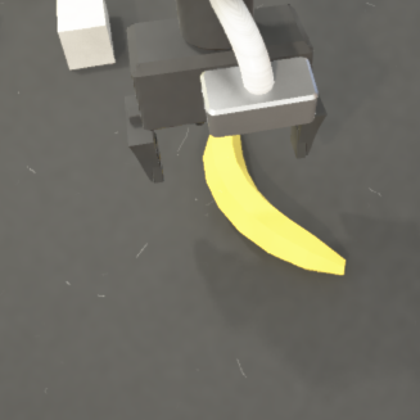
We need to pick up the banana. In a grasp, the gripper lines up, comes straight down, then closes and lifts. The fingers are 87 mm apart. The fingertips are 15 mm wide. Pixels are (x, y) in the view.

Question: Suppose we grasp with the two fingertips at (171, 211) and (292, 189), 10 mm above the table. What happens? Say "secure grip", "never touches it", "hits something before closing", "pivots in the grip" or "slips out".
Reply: secure grip
